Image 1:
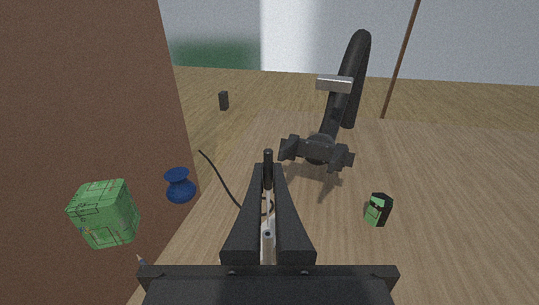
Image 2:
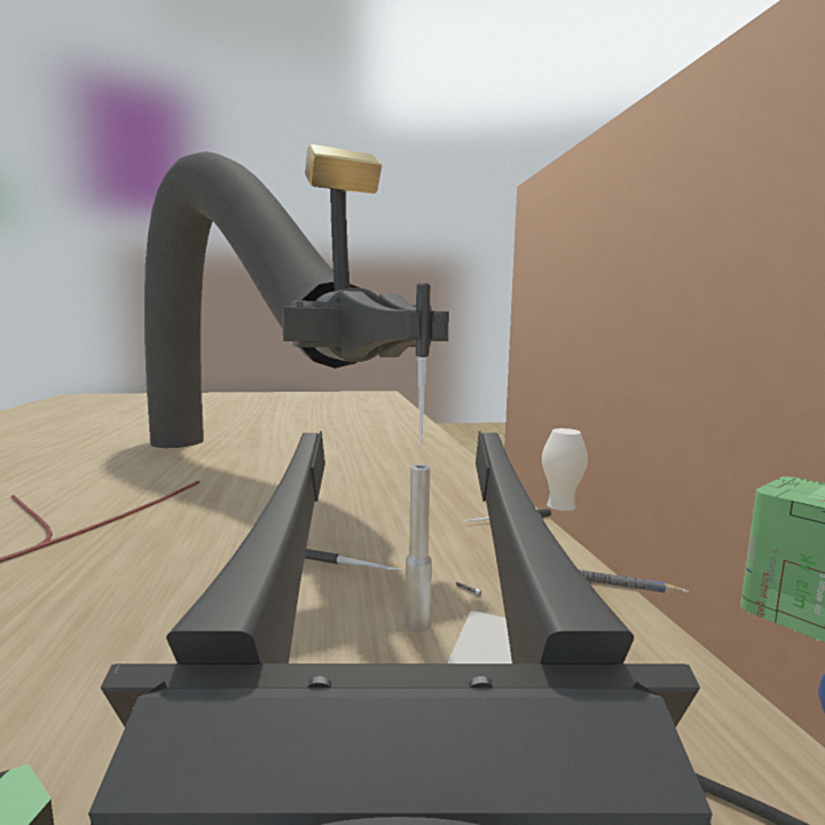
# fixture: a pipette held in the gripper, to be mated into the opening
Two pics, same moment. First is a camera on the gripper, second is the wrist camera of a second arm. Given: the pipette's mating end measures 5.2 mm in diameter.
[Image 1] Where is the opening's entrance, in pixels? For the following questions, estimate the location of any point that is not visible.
(267, 233)

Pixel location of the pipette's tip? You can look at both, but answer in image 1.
(267, 226)

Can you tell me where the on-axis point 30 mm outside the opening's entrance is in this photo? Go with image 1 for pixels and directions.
(267, 214)

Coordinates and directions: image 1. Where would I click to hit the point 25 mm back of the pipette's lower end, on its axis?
(267, 210)

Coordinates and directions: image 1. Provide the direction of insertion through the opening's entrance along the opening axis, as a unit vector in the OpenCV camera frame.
[0.00, 0.84, 0.55]

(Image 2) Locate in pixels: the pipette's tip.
(420, 448)

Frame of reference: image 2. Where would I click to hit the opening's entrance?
(420, 466)

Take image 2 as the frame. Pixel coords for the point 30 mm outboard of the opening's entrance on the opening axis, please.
(421, 417)

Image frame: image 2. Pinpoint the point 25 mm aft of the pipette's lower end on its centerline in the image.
(421, 406)

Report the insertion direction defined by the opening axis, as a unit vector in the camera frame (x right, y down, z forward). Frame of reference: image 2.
[-0.01, 0.99, 0.17]

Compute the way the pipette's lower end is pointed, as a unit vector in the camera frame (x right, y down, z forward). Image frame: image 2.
[-0.01, 0.99, 0.17]

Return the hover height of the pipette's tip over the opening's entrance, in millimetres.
11.2

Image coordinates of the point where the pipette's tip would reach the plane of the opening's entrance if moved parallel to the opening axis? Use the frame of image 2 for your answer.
(420, 466)

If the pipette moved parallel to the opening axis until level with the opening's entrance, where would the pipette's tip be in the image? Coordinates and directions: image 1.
(267, 233)

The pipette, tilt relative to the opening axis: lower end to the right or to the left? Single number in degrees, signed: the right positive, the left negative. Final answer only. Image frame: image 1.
0
